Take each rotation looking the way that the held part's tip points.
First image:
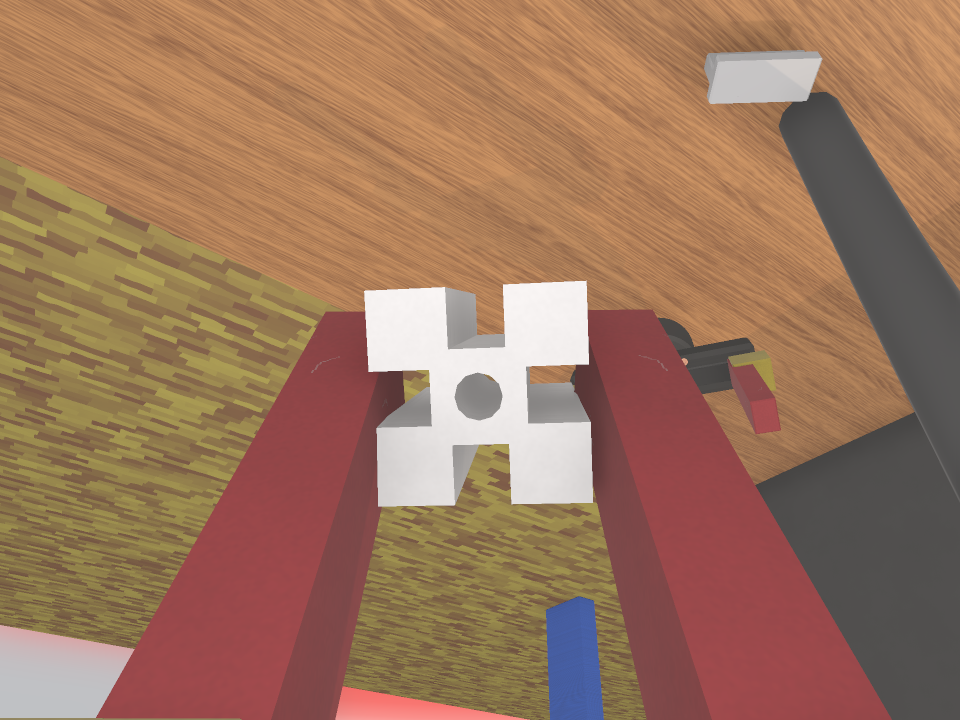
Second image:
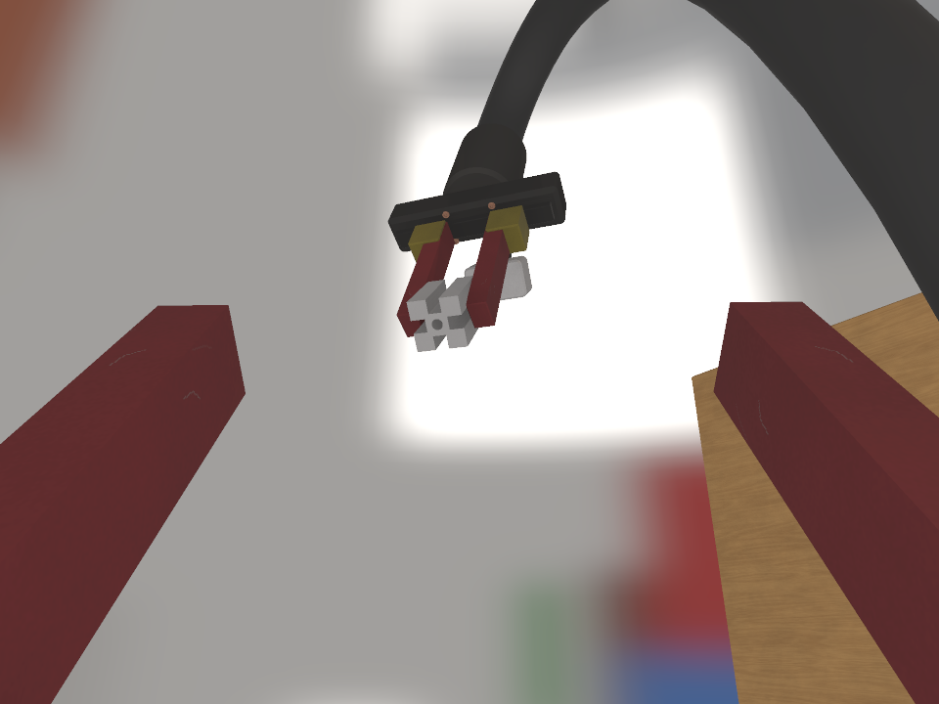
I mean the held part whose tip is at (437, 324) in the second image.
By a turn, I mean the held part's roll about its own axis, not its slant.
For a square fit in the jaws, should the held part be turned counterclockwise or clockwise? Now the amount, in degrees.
clockwise, 2.1°
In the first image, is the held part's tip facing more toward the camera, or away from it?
away
